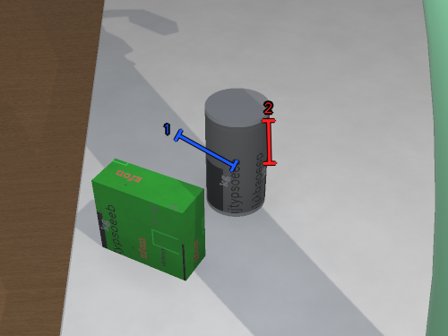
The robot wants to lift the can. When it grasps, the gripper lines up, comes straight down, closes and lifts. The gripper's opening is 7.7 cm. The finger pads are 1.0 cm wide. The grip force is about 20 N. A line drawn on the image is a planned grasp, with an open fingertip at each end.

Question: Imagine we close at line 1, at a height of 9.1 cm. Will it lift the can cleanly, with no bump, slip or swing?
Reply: No.
